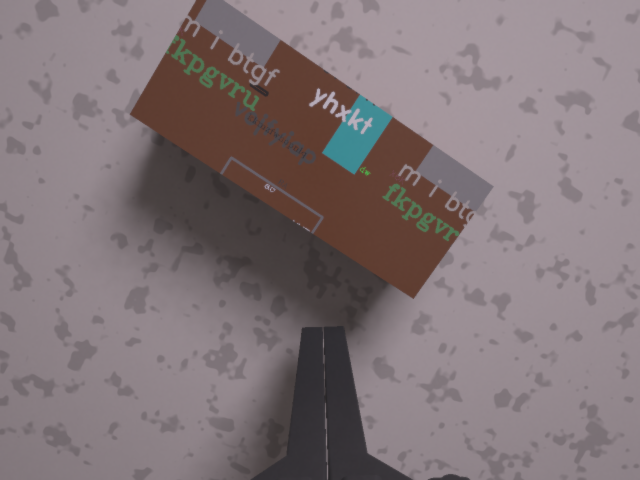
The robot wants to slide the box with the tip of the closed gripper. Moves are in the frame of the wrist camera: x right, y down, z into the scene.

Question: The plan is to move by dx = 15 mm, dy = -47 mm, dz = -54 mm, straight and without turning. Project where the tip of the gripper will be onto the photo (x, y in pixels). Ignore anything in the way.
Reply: (416, 134)

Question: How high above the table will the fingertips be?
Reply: 54 mm

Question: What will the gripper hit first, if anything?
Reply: Nothing

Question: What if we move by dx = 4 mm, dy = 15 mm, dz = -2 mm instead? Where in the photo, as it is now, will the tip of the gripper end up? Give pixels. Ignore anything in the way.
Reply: (341, 412)
